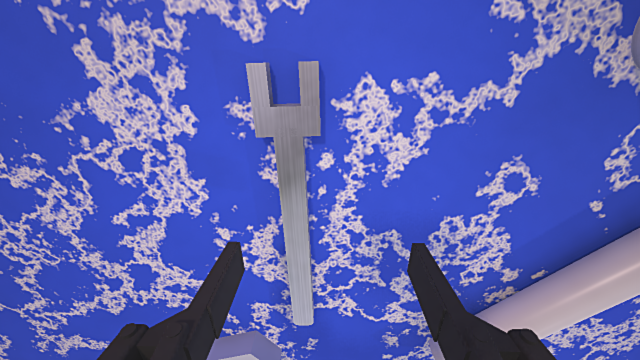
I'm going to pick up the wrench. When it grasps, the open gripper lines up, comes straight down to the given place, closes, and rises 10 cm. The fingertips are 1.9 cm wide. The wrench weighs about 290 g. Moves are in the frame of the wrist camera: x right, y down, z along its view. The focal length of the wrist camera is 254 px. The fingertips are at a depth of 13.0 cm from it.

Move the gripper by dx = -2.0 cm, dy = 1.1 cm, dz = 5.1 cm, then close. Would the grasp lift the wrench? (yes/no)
yes

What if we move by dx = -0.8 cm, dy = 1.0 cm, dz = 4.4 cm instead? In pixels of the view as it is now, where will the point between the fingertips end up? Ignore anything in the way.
(312, 252)

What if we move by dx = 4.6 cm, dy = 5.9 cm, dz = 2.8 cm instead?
(398, 338)

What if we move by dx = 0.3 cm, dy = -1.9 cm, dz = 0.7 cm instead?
(331, 216)

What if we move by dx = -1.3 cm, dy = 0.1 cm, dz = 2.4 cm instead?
(303, 246)

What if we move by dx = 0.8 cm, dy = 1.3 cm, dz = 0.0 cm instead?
(340, 281)

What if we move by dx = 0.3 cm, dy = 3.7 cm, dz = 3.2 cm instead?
(328, 299)

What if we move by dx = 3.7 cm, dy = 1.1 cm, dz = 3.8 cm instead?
(380, 255)

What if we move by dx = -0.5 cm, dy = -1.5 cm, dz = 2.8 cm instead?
(316, 219)
